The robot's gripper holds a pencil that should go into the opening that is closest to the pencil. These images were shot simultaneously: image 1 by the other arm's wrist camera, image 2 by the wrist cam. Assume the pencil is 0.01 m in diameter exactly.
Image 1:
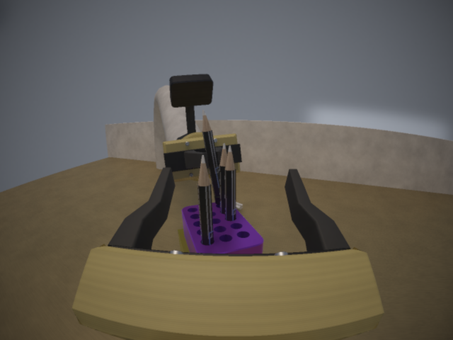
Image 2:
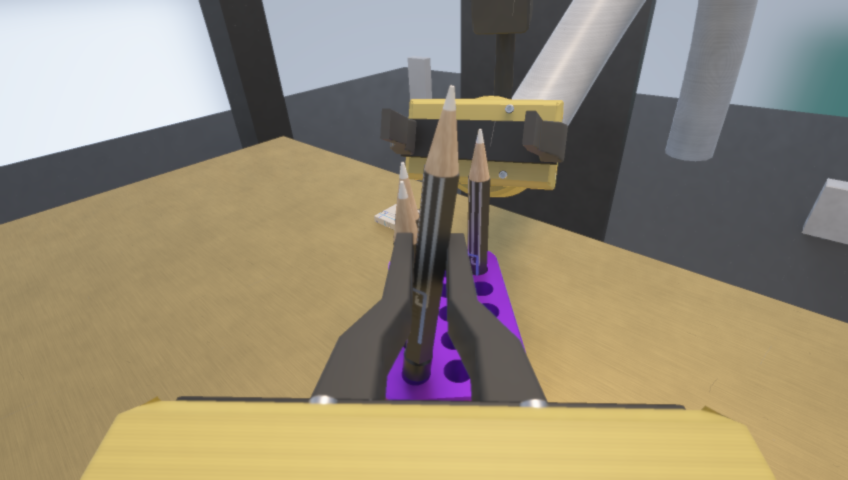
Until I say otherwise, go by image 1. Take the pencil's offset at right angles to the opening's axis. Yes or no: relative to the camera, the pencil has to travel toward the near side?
Yes

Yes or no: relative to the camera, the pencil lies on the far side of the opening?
Yes

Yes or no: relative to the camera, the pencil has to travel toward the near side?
Yes

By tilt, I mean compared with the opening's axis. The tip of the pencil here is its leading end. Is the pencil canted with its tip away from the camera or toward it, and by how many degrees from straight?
Tip away from the camera, 2°

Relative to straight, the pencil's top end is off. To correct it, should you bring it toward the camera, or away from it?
away

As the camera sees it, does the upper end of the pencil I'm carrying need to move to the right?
Yes
